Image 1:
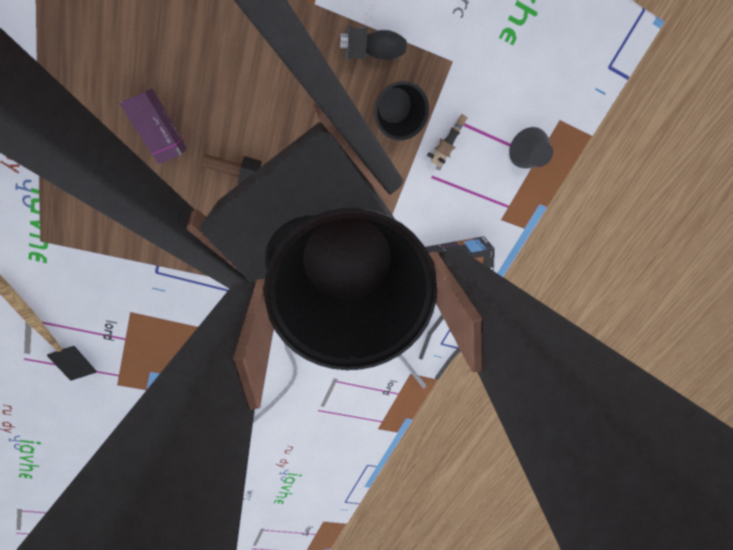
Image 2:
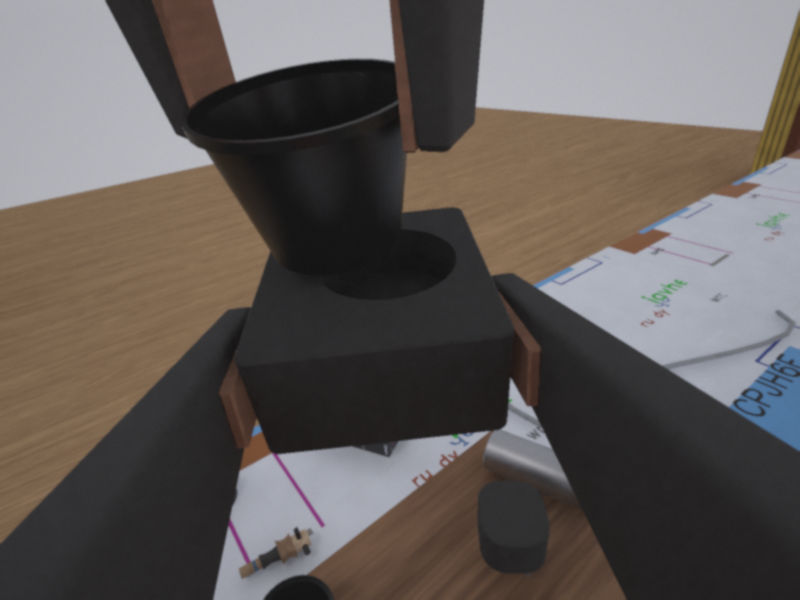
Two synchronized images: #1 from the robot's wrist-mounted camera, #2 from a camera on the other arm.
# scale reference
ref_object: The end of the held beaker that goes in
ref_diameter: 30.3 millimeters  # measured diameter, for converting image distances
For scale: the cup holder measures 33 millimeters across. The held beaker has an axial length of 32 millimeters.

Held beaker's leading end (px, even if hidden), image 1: (347,258)
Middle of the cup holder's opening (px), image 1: (314,261)
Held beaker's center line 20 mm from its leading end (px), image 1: (350,279)
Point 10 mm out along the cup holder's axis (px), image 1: (314,274)
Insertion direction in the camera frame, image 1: [-0.10, -0.46, 0.88]
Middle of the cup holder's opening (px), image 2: (386,260)
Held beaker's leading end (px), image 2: (336,235)
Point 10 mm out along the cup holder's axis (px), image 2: (381,221)
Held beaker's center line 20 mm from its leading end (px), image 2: (316,153)
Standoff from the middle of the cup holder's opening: 6.0 mm
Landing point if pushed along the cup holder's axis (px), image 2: (340,257)
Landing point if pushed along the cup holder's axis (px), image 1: (346,251)
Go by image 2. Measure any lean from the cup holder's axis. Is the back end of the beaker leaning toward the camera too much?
Yes
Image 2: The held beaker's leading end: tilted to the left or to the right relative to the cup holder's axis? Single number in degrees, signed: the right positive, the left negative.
3
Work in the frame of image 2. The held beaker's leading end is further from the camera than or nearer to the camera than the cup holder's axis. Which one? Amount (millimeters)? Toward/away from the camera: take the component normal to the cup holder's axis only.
4.3 mm further
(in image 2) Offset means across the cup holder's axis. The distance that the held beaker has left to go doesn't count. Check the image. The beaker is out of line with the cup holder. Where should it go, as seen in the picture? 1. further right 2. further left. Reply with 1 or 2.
1
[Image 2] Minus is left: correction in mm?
10.6 mm
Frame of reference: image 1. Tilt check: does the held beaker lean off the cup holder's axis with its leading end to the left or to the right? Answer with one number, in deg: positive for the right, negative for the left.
1
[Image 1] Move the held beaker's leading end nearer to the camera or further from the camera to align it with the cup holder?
Further
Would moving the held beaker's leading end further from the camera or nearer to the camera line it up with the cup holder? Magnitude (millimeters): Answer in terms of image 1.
2.9 mm further
